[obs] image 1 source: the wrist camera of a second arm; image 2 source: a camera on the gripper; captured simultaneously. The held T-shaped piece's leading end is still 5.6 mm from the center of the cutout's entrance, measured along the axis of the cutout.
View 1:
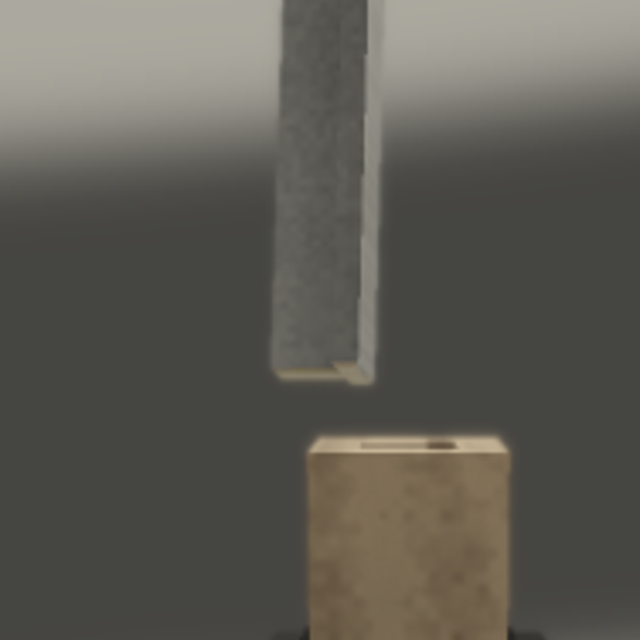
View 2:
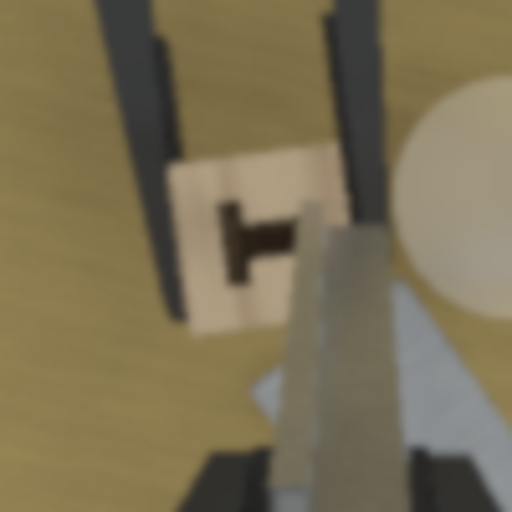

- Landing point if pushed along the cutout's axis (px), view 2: [344, 243]
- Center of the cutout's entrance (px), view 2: [263, 239]
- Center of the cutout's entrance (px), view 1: [408, 445]
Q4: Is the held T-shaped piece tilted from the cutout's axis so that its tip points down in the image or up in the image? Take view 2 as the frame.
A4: Up
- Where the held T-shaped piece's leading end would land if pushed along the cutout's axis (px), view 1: [321, 443]
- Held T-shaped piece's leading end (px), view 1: [320, 376]
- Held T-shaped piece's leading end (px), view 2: [343, 242]
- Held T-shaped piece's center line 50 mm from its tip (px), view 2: [341, 398]
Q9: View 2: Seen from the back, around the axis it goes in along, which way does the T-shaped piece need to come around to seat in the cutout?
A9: Counterclockwise
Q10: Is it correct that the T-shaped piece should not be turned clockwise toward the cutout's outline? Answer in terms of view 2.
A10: Yes
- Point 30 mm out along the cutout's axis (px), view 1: [408, 68]
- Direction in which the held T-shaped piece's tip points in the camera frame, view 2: [0.00, -0.29, 0.96]
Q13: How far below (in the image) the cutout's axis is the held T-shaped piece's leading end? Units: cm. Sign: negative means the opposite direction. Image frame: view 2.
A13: +0.03
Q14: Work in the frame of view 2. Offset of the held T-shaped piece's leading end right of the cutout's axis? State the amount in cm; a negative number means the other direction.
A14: +0.75
